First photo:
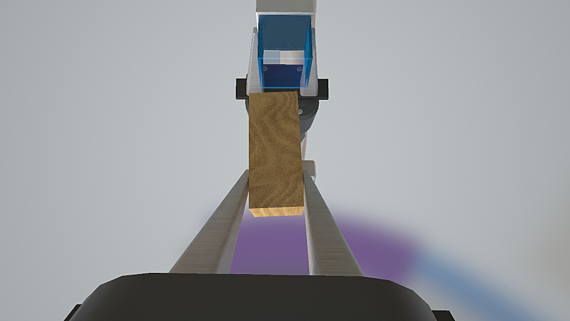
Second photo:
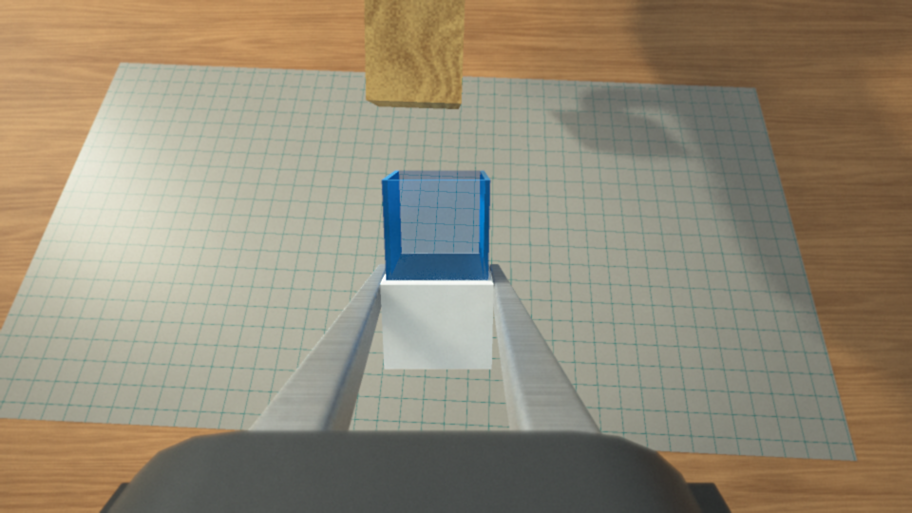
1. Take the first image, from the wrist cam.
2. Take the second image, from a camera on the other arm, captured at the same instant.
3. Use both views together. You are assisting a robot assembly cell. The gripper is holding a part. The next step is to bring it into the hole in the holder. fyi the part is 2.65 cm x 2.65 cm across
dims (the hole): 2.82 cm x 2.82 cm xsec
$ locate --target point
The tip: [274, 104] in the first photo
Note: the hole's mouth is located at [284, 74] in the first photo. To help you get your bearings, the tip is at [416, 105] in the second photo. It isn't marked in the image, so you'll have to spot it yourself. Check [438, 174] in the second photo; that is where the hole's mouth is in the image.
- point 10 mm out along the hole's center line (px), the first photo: [284, 88]
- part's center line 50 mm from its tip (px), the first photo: [276, 187]
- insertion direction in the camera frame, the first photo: [-0.01, -0.95, 0.31]
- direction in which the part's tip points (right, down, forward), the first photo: [-0.04, -0.94, 0.33]
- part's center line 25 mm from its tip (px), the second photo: [417, 15]
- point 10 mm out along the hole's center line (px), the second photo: [437, 142]
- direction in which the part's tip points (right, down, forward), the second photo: [-0.03, 0.97, 0.25]
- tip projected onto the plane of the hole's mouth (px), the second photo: [418, 174]
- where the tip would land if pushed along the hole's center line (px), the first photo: [274, 74]

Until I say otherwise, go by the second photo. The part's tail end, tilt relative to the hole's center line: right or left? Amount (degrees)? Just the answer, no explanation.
right, 2°

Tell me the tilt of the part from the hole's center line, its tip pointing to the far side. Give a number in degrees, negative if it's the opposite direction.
-1

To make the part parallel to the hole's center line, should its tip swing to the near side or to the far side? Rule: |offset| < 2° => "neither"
neither
